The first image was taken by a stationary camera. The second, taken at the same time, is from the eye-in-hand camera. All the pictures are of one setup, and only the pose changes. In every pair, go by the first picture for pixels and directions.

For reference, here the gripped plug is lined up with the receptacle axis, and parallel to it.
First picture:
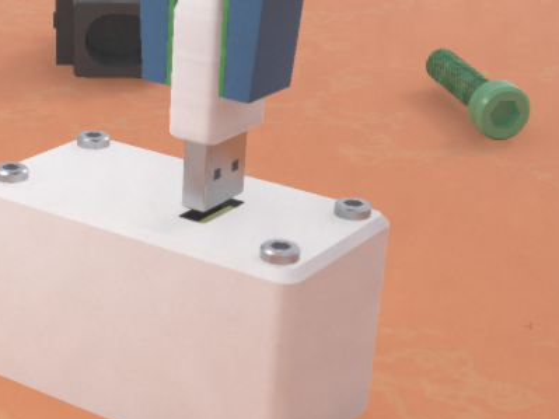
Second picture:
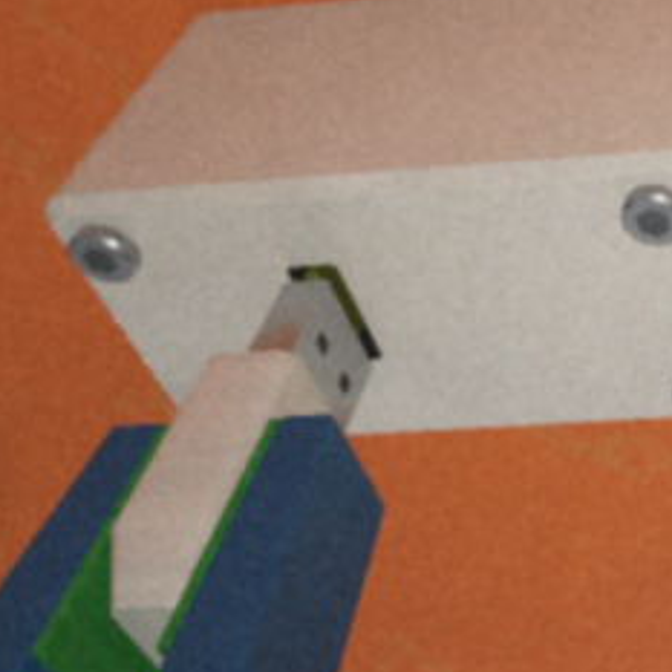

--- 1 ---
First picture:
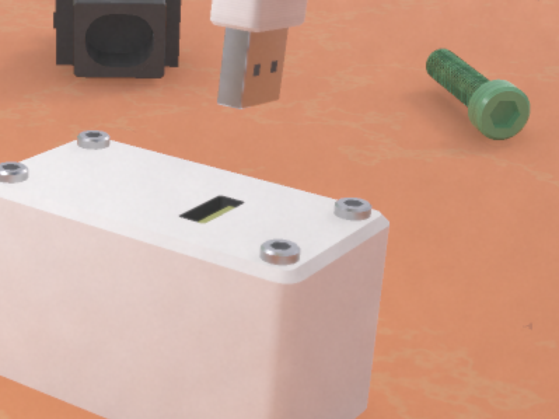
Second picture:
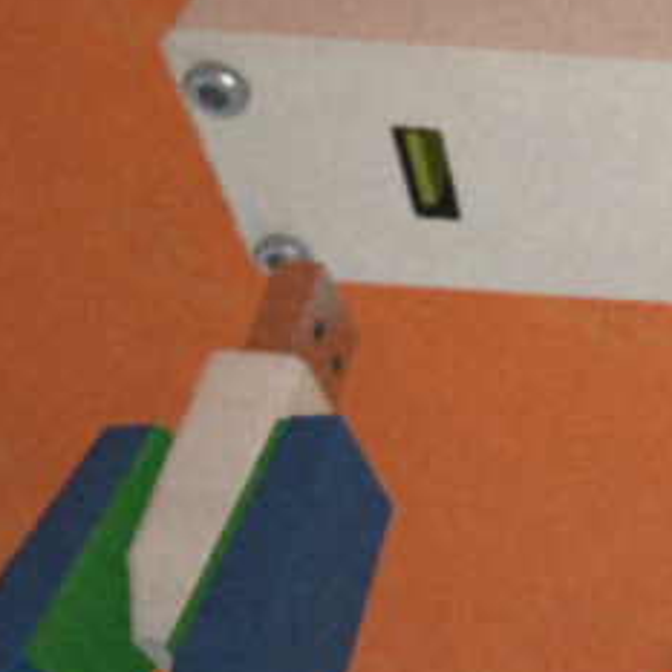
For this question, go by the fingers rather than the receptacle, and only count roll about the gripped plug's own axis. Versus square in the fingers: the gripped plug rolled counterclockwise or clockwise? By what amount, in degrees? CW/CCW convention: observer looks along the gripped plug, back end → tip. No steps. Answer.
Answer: Clockwise, 8.6°

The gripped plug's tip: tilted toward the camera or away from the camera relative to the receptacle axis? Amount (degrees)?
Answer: Toward, 5.3°
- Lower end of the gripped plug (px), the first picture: (248, 102)
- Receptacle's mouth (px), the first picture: (212, 209)

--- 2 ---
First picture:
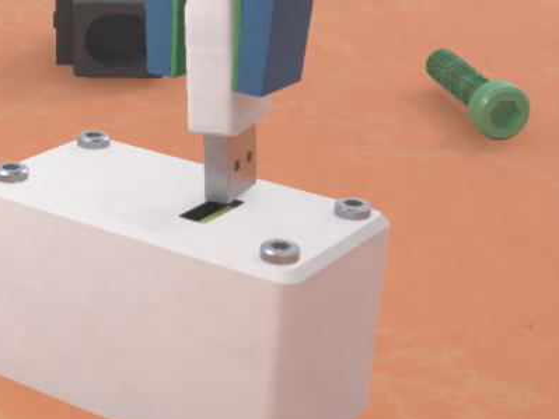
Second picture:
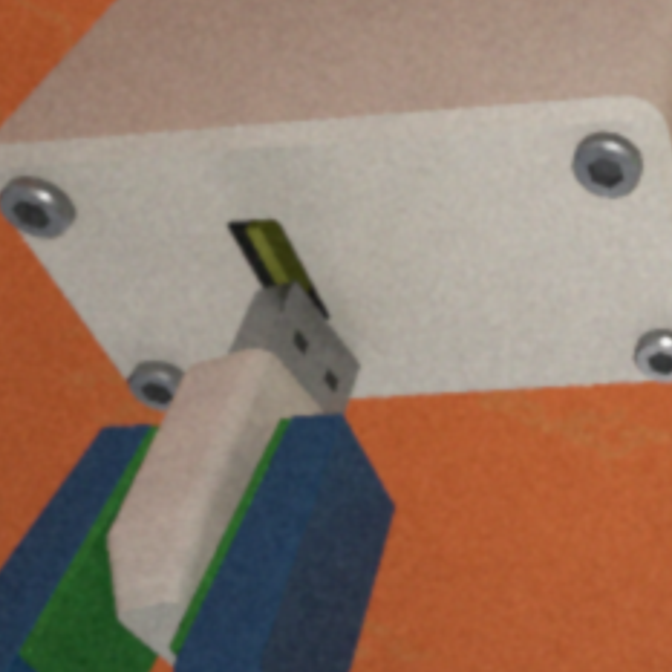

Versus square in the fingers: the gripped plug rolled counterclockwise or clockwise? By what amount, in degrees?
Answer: Counterclockwise, 9.5°

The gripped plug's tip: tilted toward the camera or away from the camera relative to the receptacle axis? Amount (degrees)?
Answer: Toward, 2.4°
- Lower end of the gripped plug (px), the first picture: (231, 192)
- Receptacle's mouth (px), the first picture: (212, 209)

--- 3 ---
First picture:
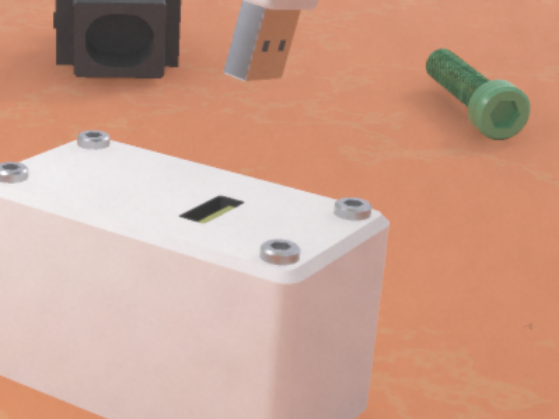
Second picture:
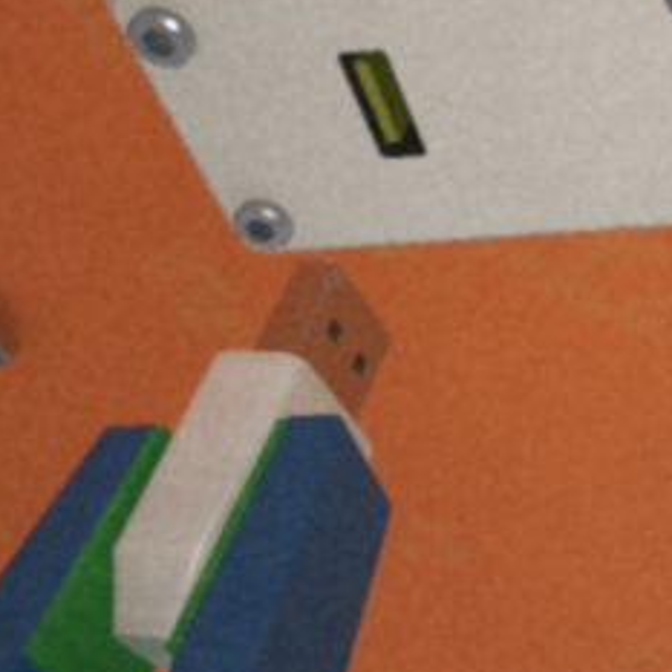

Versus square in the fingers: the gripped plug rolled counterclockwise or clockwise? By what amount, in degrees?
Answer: Counterclockwise, 0.7°

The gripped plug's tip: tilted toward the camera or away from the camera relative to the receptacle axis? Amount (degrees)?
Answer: Toward, 4.9°
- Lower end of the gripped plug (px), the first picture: (252, 76)
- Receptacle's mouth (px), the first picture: (212, 209)

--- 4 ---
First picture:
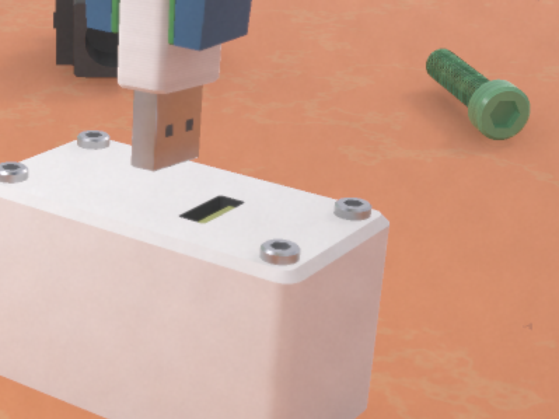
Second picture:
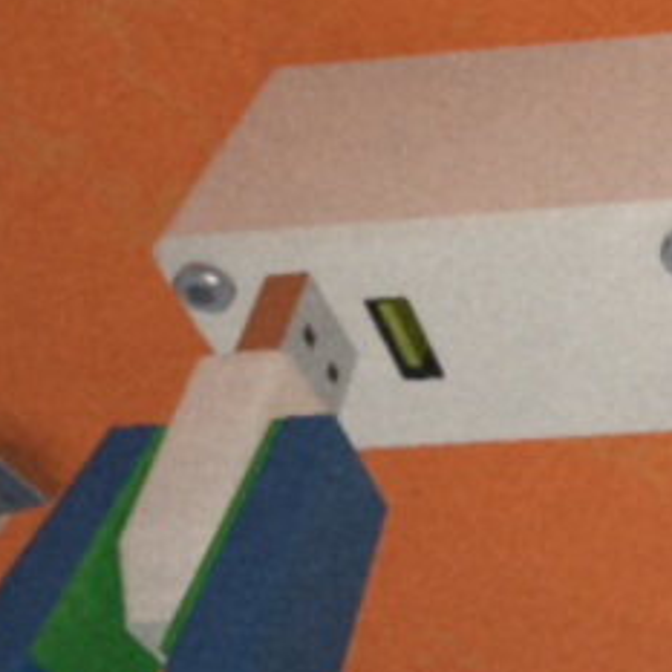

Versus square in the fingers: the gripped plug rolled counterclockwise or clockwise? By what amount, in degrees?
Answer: Clockwise, 0.1°

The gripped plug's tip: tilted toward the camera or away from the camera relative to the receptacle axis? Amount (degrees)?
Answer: Toward, 5.0°
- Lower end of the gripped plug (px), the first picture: (165, 162)
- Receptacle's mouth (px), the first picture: (212, 209)
